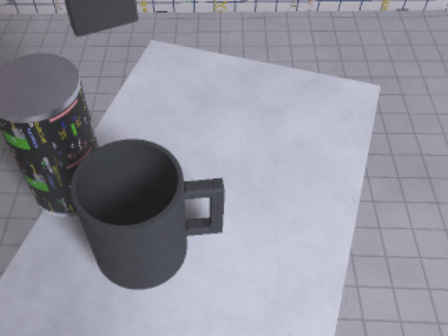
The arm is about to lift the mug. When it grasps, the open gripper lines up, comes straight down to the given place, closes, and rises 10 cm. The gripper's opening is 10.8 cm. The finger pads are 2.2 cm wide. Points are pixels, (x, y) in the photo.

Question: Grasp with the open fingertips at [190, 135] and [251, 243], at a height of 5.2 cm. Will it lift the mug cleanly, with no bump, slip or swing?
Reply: Yes.
